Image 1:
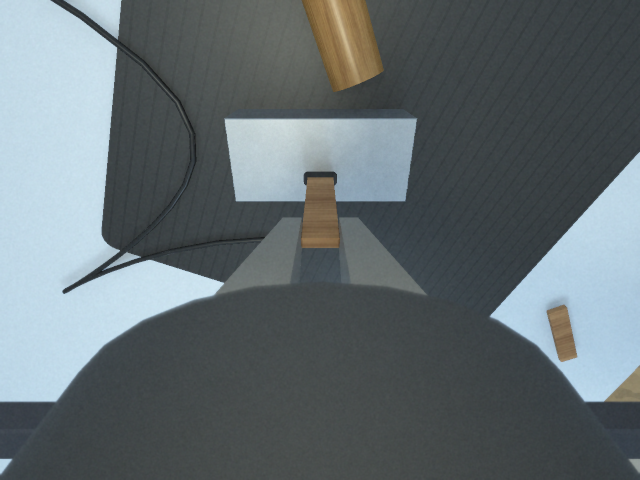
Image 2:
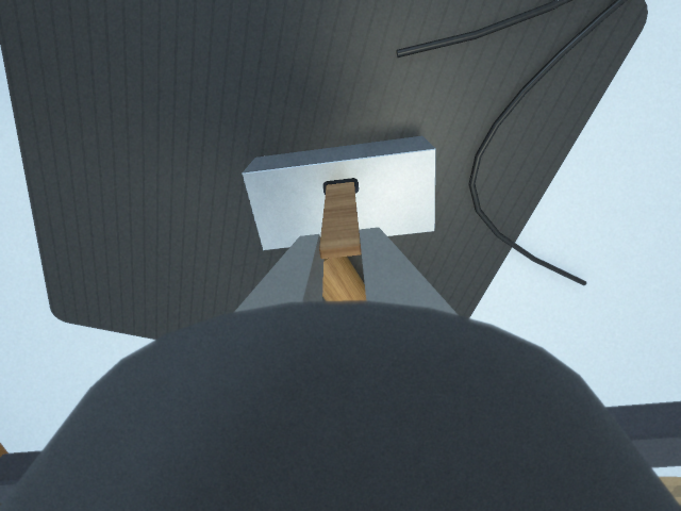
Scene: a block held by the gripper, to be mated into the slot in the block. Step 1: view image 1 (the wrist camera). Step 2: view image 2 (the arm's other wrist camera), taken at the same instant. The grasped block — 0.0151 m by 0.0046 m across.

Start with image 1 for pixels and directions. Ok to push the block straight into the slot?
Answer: Yes. It's lined up and straight, so guide it straight in.
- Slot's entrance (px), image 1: (320, 178)
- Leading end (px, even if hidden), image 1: (320, 180)
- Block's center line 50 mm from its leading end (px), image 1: (320, 219)
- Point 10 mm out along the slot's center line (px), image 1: (320, 184)
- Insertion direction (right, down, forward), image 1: [0.00, -0.50, 0.87]
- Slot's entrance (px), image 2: (340, 187)
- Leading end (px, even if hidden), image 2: (340, 187)
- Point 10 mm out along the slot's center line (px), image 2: (340, 193)
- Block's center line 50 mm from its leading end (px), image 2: (340, 226)
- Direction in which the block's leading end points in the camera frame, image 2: [0.00, -0.50, 0.87]
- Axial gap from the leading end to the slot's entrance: 1.5 mm
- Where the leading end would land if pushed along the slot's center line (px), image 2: (340, 186)
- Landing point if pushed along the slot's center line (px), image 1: (320, 180)
